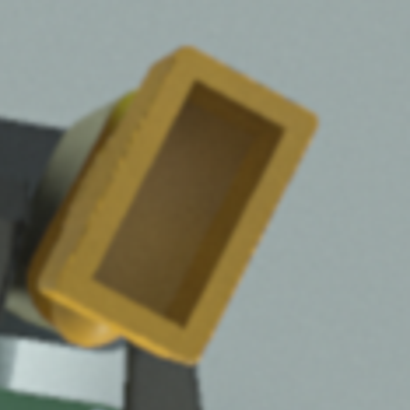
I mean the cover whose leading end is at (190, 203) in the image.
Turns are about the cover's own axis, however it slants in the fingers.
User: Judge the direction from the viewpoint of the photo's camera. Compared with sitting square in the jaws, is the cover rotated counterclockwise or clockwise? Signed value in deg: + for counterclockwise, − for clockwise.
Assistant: -19
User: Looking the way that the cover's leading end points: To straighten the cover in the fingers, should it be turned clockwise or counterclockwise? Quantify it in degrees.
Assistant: clockwise, 19°
